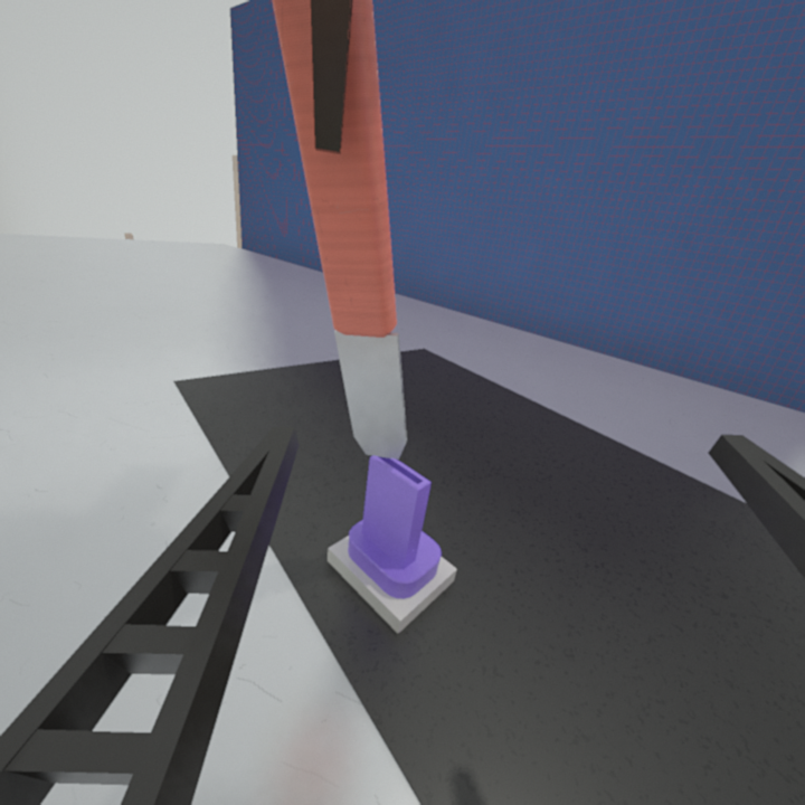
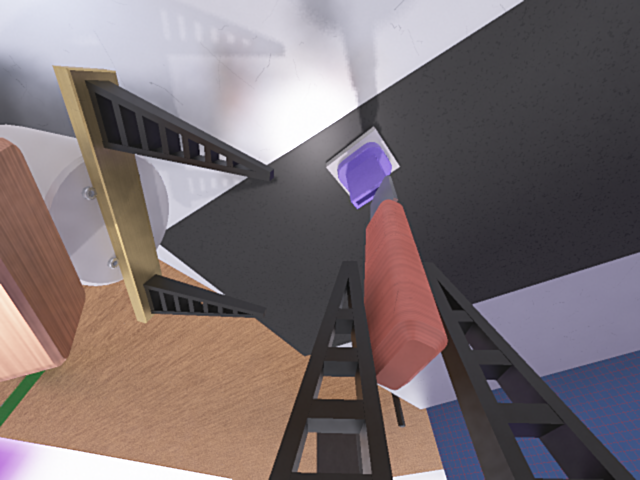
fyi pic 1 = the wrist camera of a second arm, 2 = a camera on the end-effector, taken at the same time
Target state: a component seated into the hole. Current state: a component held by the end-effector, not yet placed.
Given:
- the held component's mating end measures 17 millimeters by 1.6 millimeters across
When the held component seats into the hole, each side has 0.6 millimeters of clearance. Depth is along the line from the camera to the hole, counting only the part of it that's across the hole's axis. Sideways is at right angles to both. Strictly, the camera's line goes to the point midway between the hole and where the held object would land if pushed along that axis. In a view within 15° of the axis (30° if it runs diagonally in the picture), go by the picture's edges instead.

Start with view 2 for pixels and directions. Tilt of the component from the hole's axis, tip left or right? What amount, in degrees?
right, 4 deg
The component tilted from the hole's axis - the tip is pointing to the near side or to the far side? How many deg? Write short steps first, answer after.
If it were straight, the component would be seen about 30° from end-on
It's seen about 15° from end-on
Its tail end leans 30 - 15 = 15° to the near side, so its tip points to the far side
So: far side, 15 deg
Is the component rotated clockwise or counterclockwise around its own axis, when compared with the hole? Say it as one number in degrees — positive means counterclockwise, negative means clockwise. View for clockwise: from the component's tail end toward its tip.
29
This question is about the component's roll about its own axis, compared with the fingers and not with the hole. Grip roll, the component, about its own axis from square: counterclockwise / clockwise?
clockwise
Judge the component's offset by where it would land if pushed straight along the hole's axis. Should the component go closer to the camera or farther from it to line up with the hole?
Farther
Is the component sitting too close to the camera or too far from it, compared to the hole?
Too close
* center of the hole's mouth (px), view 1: (399,468)
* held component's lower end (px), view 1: (382,456)
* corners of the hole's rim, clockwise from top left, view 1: (377,456), (383,454), (423,480), (417,484)
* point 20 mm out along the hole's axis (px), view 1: (408,414)
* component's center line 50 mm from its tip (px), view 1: (363,314)
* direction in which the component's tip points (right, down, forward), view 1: [0.06, 0.79, 0.61]
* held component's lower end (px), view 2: (379,187)
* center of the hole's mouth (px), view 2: (371,194)
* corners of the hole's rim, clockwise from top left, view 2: (355,202), (384,182), (387,186), (358,205)
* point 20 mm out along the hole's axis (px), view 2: (377,214)
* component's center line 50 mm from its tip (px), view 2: (384,223)
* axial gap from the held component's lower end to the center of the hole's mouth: 2.3 mm
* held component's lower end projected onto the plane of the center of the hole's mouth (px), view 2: (378,185)
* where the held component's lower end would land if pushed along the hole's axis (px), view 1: (381,461)
